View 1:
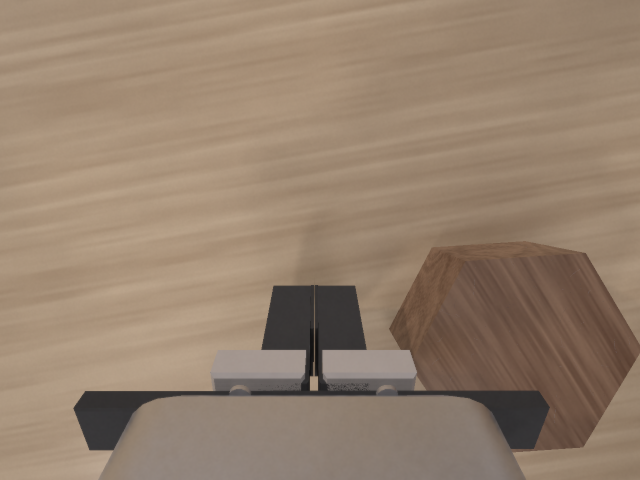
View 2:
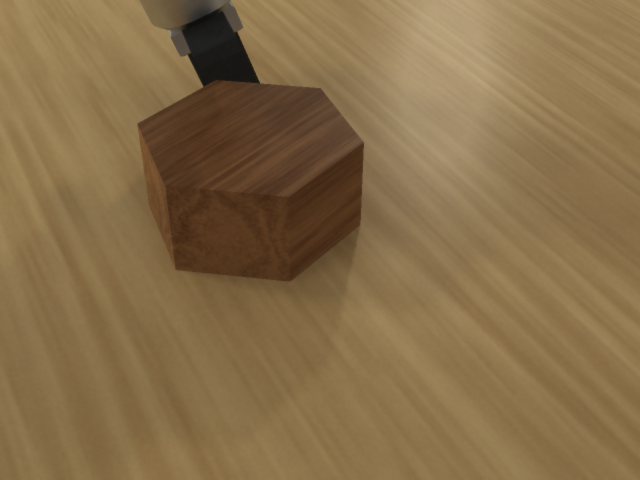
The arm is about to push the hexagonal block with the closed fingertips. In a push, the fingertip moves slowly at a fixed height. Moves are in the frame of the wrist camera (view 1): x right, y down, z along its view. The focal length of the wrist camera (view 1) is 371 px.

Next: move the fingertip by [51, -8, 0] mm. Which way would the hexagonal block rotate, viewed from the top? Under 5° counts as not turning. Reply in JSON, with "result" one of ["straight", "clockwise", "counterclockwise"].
{"result": "clockwise"}

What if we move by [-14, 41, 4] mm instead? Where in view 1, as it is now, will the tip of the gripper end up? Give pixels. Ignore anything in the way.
[276, 414]

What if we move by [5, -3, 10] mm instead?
[327, 295]

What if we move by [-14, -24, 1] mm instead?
[275, 241]

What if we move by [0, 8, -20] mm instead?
[313, 344]

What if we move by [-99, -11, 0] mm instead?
[44, 278]
